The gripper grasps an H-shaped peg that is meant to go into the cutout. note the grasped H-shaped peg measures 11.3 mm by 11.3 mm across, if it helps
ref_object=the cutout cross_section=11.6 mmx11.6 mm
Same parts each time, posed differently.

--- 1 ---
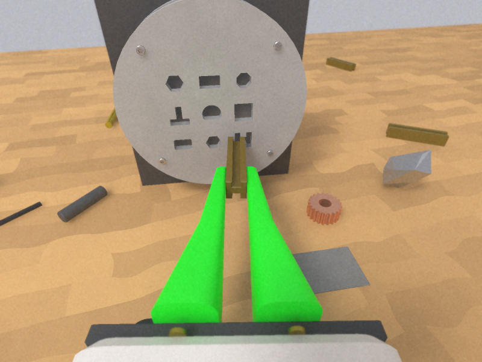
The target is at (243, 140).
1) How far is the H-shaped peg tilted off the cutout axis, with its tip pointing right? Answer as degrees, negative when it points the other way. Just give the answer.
+7

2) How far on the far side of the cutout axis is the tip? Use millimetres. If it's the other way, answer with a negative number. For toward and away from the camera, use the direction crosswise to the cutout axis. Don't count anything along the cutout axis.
+0.4

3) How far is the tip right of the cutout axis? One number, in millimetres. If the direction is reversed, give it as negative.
-5.4
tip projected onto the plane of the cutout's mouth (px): (236, 143)
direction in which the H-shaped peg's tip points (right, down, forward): [-0.01, -0.56, 0.83]

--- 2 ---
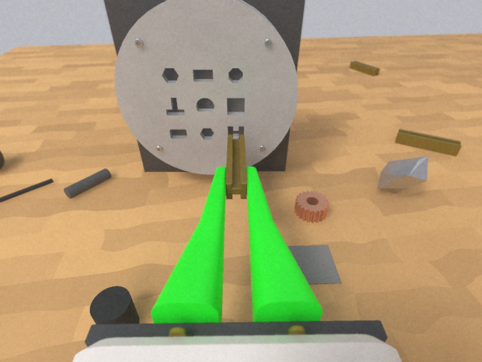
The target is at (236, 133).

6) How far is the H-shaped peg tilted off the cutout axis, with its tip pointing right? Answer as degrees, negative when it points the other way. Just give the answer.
0

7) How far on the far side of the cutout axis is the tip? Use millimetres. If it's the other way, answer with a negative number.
0.0

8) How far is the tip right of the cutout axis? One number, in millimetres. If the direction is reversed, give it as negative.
0.0
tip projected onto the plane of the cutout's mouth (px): (236, 133)
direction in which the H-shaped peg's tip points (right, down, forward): [-0.02, -0.60, 0.80]

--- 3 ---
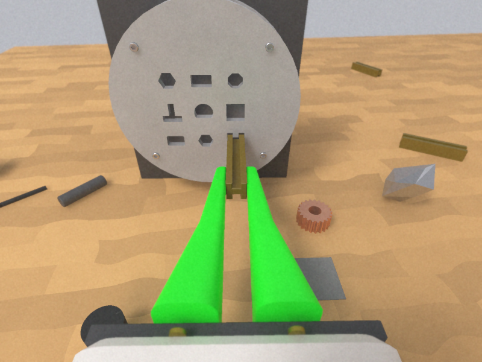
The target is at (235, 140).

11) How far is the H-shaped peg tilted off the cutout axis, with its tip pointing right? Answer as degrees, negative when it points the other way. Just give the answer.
0

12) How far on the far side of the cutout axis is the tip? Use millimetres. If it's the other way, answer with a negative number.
0.0

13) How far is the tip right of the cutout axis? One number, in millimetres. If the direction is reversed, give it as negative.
+0.1
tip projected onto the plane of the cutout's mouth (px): (235, 140)
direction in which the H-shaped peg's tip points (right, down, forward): [-0.02, -0.60, 0.80]

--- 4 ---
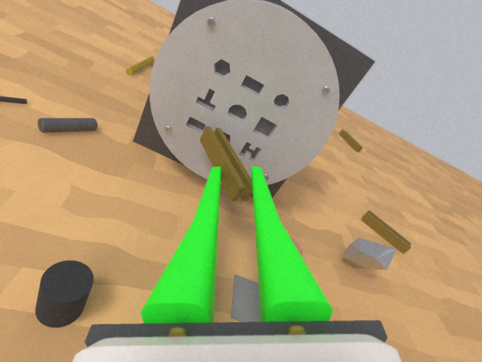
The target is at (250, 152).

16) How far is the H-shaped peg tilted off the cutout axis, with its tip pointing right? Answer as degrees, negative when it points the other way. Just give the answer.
-31

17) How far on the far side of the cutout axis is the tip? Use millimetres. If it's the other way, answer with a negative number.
-9.3

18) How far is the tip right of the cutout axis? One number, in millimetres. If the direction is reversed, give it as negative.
-29.4
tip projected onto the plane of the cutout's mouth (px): (211, 130)
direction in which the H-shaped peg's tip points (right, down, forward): [-0.40, -0.71, 0.58]

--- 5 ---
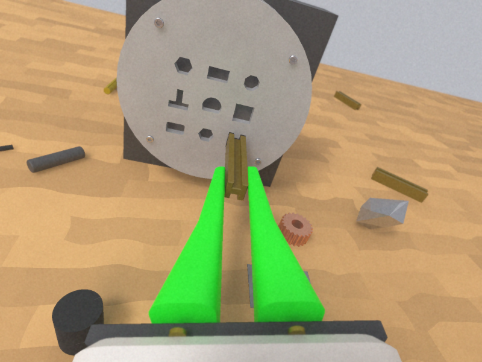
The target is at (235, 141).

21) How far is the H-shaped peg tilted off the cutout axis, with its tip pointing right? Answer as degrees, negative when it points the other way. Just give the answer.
0

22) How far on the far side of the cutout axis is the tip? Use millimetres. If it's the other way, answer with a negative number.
0.0

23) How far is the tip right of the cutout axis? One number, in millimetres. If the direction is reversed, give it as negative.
0.0
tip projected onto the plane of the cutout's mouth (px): (235, 141)
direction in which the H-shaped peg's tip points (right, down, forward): [-0.02, -0.60, 0.80]

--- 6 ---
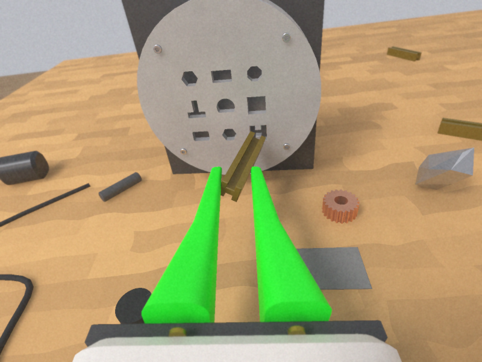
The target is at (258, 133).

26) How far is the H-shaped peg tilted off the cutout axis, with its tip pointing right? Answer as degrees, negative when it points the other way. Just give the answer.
+13

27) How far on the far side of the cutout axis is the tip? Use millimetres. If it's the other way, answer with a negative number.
+0.6

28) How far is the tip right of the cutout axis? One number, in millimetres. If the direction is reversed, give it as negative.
-1.4
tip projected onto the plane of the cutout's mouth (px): (256, 133)
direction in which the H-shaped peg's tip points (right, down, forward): [0.30, -0.61, 0.73]

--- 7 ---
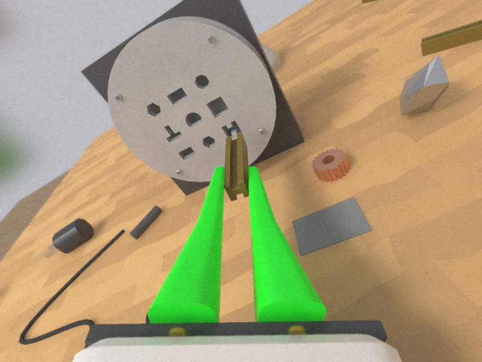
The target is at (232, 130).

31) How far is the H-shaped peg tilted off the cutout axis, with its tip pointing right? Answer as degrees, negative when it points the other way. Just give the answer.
-1

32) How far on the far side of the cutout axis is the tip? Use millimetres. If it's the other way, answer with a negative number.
-2.1

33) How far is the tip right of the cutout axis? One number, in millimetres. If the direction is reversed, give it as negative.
+3.7
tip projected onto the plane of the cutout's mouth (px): (237, 128)
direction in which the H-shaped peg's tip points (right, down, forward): [-0.02, -0.60, 0.80]

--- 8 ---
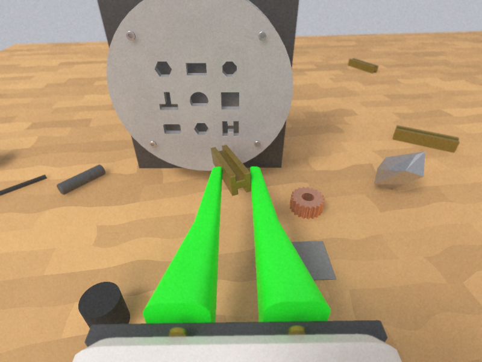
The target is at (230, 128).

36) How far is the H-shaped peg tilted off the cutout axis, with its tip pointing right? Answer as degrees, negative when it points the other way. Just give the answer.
-14

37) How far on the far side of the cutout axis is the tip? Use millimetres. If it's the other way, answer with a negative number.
+12.8

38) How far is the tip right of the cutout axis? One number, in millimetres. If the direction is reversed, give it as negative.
-6.8
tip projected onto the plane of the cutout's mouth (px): (220, 144)
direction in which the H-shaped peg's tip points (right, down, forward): [-0.28, -0.38, 0.88]
